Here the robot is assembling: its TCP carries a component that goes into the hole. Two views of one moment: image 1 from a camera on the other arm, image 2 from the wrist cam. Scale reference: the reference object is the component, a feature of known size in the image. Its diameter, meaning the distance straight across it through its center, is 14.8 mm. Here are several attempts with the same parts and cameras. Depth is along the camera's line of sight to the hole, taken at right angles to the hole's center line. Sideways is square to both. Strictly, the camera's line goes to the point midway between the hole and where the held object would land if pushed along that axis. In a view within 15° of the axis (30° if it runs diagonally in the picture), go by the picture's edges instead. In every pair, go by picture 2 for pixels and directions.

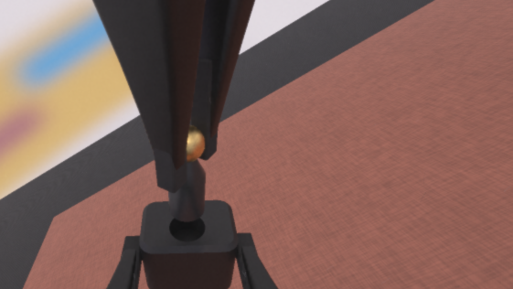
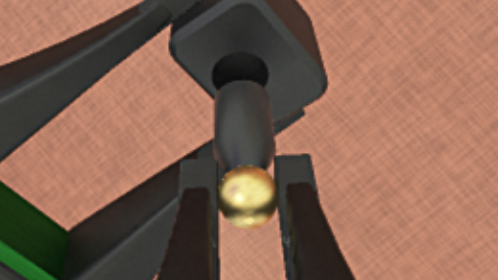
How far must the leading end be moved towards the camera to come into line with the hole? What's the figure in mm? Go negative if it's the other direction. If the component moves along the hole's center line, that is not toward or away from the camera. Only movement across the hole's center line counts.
0.0
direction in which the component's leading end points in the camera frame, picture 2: [-0.02, -0.51, 0.86]

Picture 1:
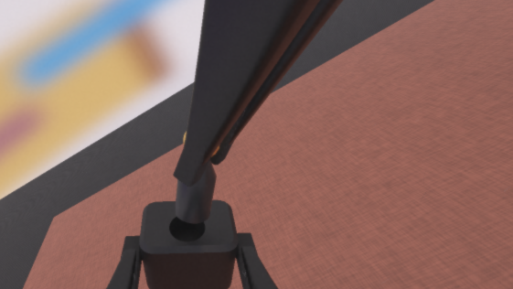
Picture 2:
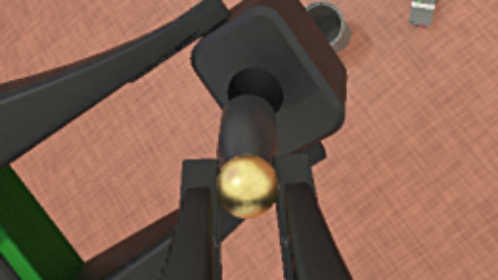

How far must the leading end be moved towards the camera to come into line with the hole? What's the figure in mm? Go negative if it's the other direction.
2.5
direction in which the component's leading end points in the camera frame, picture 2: [0.04, -0.28, 0.96]

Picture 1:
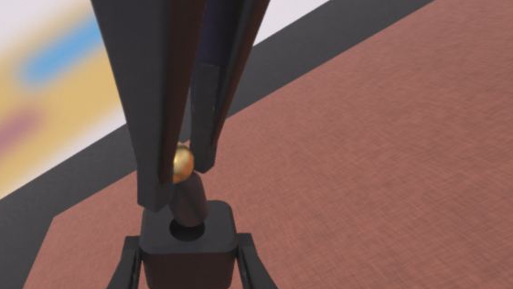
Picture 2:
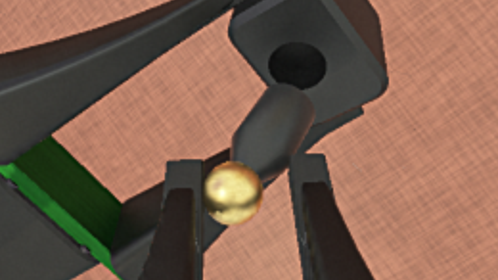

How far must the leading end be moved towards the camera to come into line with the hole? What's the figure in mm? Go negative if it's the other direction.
3.1
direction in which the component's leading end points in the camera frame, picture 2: [0.45, -0.47, 0.76]

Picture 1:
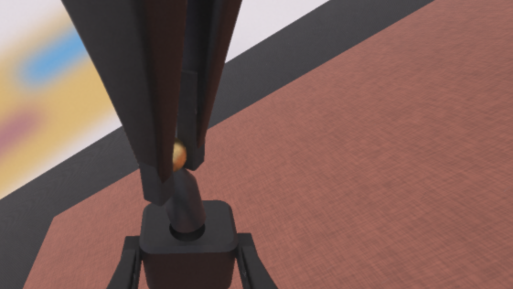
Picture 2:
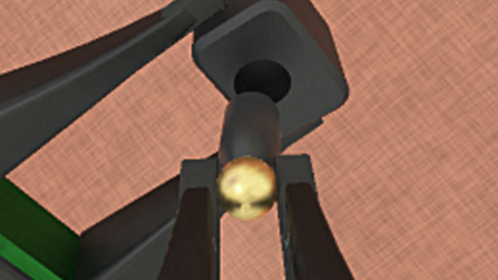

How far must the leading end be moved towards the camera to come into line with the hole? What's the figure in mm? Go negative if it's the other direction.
2.7
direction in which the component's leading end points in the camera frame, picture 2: [0.07, -0.32, 0.94]

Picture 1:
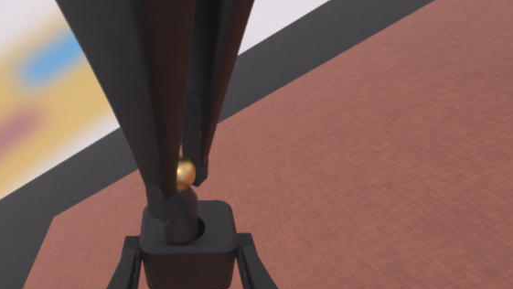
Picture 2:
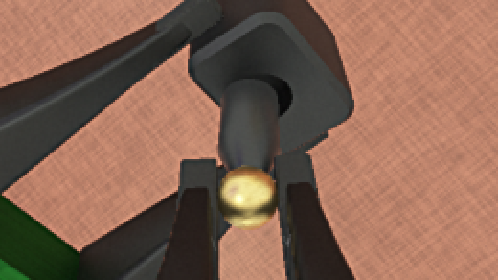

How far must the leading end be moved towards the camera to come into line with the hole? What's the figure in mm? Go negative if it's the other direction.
-1.2
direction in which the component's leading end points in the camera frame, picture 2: [0.04, -0.53, 0.85]
